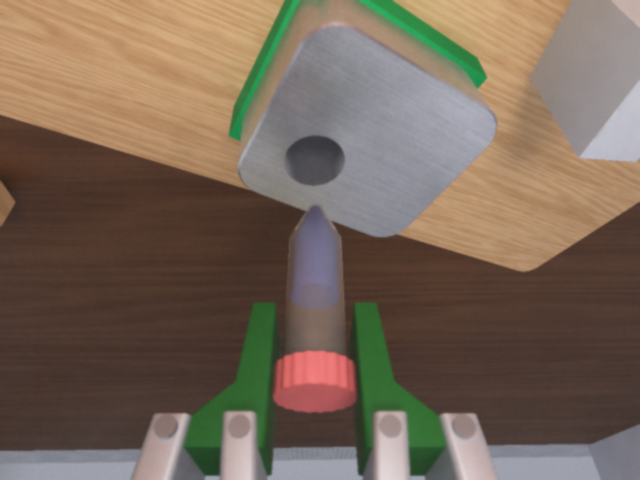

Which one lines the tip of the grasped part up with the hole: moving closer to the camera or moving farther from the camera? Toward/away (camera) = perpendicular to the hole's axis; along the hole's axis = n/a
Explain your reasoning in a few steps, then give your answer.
Tip at x=315, y=207, hole at x=314, y=161
Gap along the axis ≈ 8.2 mm
Pushed straight in, it lands at x=314, y=192
Its miss has a component of 30.4 px farther from the camera
Scale that way ≈ 2.21 px/mm
Offset = 30.4 / 2.21 = 13.8 mm
So: closer

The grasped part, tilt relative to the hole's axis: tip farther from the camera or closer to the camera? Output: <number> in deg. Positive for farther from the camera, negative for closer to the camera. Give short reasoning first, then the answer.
Tip at x=315, y=207
50 mm back along its center line: x=315, y=335
If it were straight, that would be at x=326, y=330
The difference has a component of 4.5 px farther from the camera
At about 1.86 px/mm, that's 4.5 / 1.86 = 2.4 mm
Its back end leans asin(2.4 / 50) = 3° that way, so its tip points closer to the camera
So: -3

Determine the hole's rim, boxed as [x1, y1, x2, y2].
[284, 135, 344, 185]

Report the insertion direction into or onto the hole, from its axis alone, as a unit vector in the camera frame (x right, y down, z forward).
[-0.06, -0.73, 0.68]
